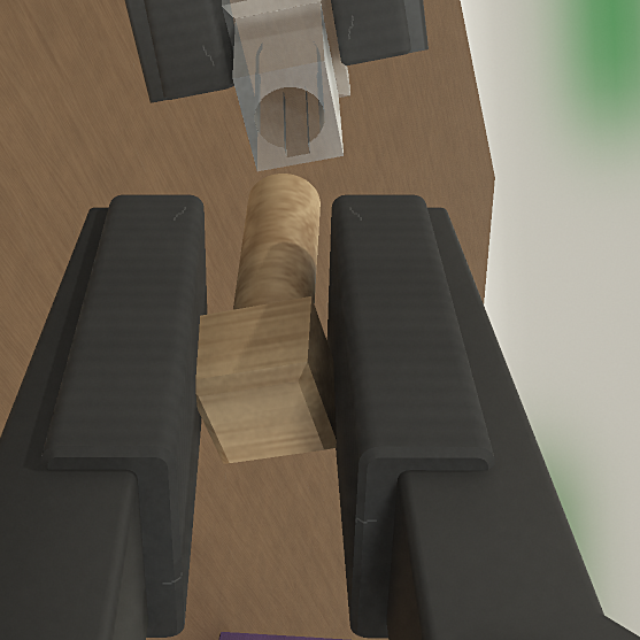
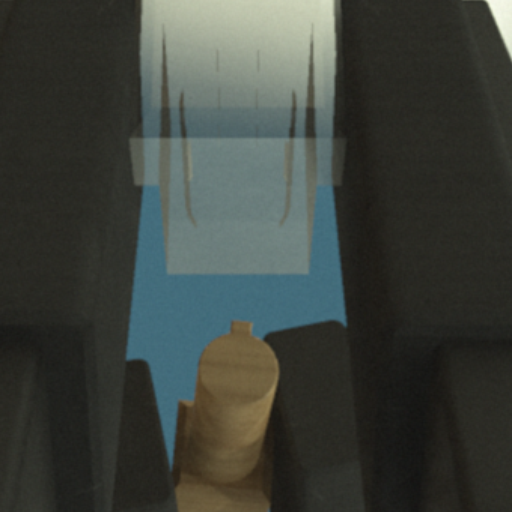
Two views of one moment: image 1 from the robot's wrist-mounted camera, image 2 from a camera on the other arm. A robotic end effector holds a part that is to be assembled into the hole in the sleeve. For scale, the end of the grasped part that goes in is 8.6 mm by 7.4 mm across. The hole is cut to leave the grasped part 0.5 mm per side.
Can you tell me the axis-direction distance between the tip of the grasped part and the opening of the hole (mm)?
23.7 mm

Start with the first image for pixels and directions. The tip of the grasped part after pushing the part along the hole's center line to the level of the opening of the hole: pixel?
(282, 85)

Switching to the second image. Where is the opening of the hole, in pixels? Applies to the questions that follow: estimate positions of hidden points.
(237, 199)

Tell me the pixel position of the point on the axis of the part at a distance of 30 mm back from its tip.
(218, 476)

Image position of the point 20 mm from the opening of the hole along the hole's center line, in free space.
(237, 306)

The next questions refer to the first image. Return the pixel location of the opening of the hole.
(289, 118)

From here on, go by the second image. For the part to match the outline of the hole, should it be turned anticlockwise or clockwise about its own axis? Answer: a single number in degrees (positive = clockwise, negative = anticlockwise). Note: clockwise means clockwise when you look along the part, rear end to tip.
4

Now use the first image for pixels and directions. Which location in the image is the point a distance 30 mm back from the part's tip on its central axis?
(263, 417)

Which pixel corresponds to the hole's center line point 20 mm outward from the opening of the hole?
(292, 216)

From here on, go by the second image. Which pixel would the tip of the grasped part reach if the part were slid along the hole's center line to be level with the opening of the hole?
(238, 250)

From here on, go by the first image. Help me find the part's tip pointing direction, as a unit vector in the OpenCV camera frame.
[0.08, -0.68, 0.73]

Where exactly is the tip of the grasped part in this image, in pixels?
(284, 202)

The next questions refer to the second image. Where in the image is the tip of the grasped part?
(238, 368)

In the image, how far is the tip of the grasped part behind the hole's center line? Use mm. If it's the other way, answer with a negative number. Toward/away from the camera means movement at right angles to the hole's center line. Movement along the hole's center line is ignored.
-4.6

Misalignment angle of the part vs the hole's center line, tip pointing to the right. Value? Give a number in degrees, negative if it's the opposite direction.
4

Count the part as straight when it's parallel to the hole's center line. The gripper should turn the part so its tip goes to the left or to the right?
So the tip goes to the left.

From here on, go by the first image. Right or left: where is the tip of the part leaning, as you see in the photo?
right

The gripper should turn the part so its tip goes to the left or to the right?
So the tip goes to the left.
